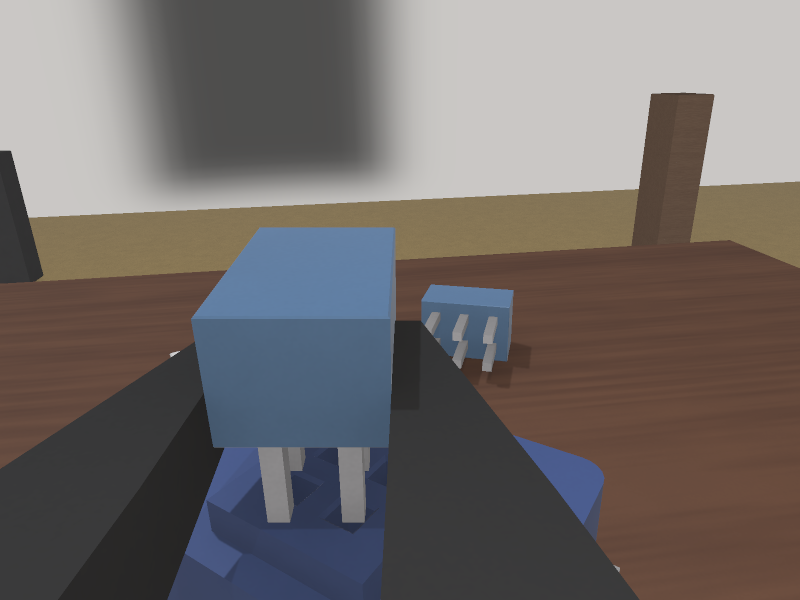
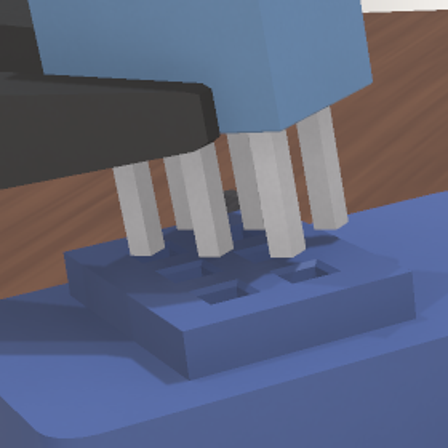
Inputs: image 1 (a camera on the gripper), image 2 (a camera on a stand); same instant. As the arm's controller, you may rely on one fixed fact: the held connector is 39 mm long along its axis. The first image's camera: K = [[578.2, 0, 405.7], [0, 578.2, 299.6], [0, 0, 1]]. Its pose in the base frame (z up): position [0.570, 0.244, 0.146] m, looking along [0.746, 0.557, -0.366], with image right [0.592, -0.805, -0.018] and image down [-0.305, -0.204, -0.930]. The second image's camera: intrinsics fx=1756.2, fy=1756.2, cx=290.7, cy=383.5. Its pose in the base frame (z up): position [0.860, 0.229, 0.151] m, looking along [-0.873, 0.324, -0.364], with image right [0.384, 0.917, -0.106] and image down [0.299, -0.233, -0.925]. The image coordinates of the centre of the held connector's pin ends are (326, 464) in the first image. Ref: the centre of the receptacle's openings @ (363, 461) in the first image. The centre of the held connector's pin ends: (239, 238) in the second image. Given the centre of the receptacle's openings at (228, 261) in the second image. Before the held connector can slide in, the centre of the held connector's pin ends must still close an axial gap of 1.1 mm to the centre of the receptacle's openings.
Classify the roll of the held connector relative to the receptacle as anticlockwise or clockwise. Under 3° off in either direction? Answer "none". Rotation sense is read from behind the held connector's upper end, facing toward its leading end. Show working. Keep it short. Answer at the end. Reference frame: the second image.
Across its leading end, its midline runs from (161, 238) to (321, 239)
Matched to the receptacle, that would run from (201, 222) to (280, 256)
So it's rolled about 33° anticlockwise
=> anticlockwise
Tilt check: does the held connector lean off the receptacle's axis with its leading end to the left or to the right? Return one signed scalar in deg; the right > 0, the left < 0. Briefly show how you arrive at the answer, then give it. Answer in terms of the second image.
Leading end at (239, 238)
30 mm back along its center line: (200, 30)
If it were straight, that would be at (213, 29)
The difference has a component of 12.7 px to the left
At about 7.29 px/mm, that's 12.7 / 7.29 = 1.7 mm
Its upper end leans asin(1.7 / 30) = 3° that way, so its leading end points to the right
=> 3
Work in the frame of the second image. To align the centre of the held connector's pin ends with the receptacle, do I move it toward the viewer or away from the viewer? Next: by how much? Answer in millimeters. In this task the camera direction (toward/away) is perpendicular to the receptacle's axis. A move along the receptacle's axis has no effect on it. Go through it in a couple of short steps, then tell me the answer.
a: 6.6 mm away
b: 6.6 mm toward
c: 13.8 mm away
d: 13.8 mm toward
The second image: leading end at (239, 238), receptacle at (228, 261)
The first image: leading end at (326, 464), receptacle at (363, 461)
Let g be the gap along the axis, d the offset away from the second image's camera, and s the offset to the right in the second image
s ≈ 1.9 mm
In the second image it looks 3.0 mm out along the axis: 0.96 g + 0.29 d = 3.0
In the first image it looks -6.7 mm across the axis (right is positive): -0.88 d - 0.48 s = -6.7
Solving: g = 1.1 mm, d = 6.6 mm
=> b
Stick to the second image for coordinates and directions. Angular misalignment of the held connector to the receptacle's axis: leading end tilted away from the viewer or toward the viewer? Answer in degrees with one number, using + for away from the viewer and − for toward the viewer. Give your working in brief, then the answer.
Leading end at (239, 238)
30 mm back along its center line: (200, 30)
If it were straight, that would be at (213, 29)
The difference has a component of 0.7 px away from the viewer
At about 1.26 px/mm, that's 0.7 / 1.26 = 0.6 mm
Its upper end leans asin(0.6 / 30) = 1° that way, so its leading end points toward the viewer
=> -1
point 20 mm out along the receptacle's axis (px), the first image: (358, 366)
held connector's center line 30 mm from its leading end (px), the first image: (316, 317)
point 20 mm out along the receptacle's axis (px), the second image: (210, 121)
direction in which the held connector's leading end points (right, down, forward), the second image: [0.17, 0.92, 0.35]
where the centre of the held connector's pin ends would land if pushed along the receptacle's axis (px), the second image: (239, 246)
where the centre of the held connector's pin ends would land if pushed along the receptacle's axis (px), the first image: (327, 469)
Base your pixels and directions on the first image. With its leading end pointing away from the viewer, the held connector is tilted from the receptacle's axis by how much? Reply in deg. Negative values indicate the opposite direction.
3
